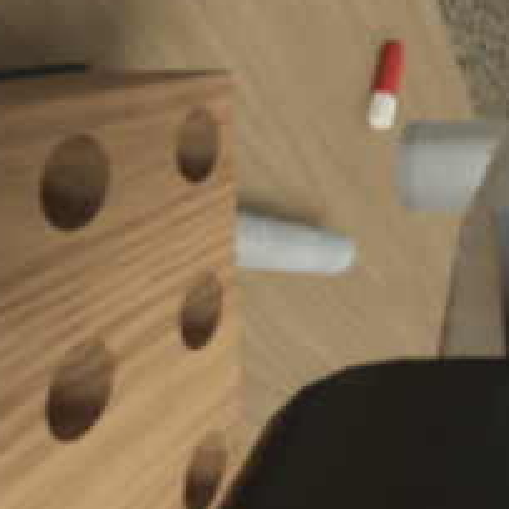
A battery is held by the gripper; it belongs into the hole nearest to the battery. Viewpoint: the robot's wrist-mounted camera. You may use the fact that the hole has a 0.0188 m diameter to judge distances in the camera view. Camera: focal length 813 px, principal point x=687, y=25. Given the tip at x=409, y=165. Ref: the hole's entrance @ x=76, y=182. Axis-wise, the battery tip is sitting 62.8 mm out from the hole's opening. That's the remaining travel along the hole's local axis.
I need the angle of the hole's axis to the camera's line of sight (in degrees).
54.7°
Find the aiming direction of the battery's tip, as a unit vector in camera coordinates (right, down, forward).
[-1.00, 0.01, -0.03]
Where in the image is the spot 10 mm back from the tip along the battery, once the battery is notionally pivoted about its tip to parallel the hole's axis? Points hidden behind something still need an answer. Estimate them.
x=458, y=165
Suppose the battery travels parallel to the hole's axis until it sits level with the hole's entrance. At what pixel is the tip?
x=94, y=168
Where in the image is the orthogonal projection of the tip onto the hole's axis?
x=401, y=179
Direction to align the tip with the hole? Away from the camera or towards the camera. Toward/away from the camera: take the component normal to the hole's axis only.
Towards
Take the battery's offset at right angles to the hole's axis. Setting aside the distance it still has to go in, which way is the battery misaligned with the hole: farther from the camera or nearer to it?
Farther
